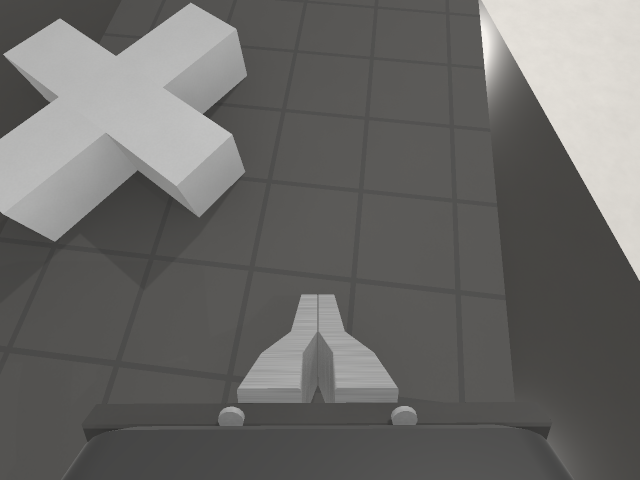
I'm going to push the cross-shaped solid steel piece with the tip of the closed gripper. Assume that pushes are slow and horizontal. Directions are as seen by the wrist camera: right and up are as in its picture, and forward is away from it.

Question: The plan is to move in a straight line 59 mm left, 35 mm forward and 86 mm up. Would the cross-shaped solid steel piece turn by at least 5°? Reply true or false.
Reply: true

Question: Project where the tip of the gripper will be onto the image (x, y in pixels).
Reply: [185, 106]

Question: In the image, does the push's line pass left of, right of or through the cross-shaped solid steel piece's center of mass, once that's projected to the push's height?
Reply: Right of it
